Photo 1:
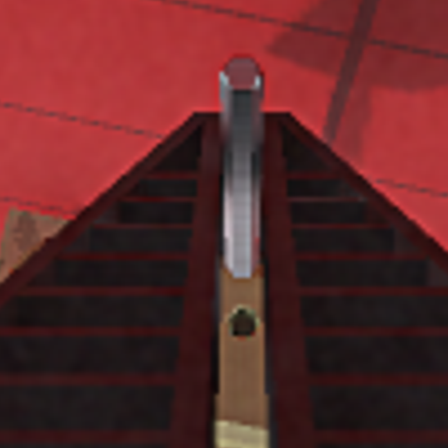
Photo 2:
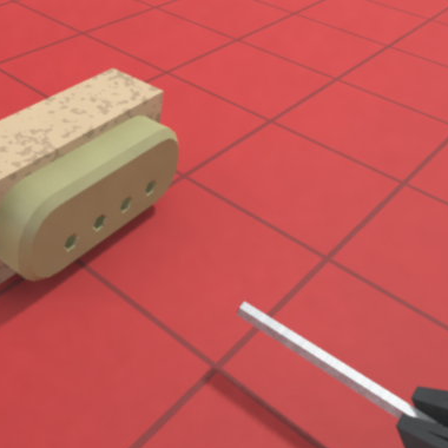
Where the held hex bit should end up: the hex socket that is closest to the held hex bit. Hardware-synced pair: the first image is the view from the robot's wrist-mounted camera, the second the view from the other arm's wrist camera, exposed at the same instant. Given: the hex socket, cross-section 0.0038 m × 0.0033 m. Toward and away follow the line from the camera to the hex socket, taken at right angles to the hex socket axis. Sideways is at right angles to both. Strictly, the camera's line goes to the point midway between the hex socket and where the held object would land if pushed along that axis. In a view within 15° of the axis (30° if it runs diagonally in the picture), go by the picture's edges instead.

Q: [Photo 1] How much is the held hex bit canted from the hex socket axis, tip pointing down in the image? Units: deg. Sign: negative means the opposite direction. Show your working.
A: Tip at [241, 263]
50 mm back along its center line: [241, 133]
If it were straight, that would be at [241, 133]
The difference has a component of 0.0 px down in the image
At about 11.27 px/mm, that's 0.0 / 11.27 = 0.0 mm
Its back end leans asin(0.0 / 50) = 0° that way
So: 0
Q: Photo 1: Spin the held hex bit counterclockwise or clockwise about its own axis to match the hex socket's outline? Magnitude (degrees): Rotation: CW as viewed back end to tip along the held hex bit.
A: Unclear from this view: probably between 34° clockwise and 6° clockwise. I'd look again from closer, or from another side.
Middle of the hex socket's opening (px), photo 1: [243, 322]
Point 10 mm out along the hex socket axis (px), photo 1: [243, 306]
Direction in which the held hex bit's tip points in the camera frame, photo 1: [0.00, 0.30, 0.95]
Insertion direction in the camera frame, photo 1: [0.00, 0.30, 0.95]
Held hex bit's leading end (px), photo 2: [240, 308]
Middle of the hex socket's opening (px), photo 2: [100, 222]
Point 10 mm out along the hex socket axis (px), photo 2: [133, 243]
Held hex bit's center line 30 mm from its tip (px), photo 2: [389, 402]
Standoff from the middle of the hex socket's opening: 37.7 mm
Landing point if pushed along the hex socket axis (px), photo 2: [100, 219]
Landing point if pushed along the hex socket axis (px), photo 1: [241, 330]
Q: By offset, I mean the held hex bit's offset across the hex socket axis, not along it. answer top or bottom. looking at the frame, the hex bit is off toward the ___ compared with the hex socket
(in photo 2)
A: top
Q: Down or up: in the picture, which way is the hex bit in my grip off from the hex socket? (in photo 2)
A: up
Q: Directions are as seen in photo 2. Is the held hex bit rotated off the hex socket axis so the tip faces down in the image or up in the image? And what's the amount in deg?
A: 0°
